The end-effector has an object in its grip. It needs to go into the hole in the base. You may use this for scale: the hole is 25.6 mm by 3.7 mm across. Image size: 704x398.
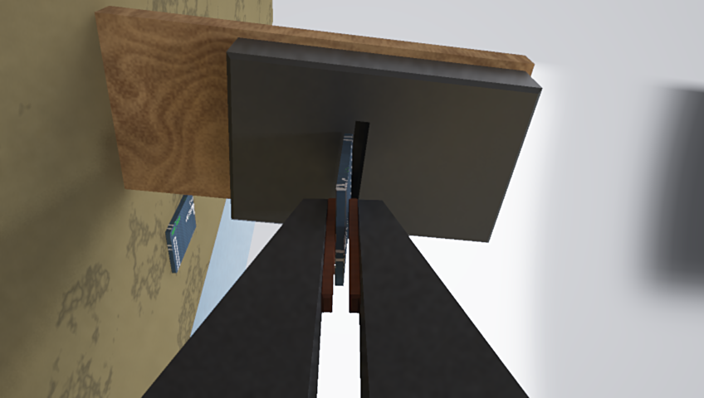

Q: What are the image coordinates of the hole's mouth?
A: (356, 165)
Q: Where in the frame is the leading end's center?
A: (347, 175)
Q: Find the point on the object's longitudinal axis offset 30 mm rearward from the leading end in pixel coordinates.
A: (340, 235)
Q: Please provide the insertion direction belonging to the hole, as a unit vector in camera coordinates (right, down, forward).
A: [0.00, -0.54, 0.84]
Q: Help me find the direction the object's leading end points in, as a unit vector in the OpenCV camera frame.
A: [0.04, -0.47, 0.88]
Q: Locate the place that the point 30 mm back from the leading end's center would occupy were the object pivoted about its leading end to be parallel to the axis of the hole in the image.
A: (346, 245)
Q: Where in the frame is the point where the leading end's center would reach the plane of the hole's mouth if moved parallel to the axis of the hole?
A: (347, 171)
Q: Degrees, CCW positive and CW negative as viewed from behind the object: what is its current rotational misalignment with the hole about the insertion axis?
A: 5°
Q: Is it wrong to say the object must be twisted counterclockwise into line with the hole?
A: Yes
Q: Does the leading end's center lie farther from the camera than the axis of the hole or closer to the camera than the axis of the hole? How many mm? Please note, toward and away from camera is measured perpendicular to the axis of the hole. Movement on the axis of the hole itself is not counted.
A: Farther, 1.8 mm
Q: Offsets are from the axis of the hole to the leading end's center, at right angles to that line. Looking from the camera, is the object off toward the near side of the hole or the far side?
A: Far side
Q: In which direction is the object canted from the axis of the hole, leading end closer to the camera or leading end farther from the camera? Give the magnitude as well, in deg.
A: Farther, 5°
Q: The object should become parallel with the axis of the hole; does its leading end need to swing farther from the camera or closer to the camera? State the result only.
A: Closer
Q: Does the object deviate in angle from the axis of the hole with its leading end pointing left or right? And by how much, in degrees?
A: Right, 2°
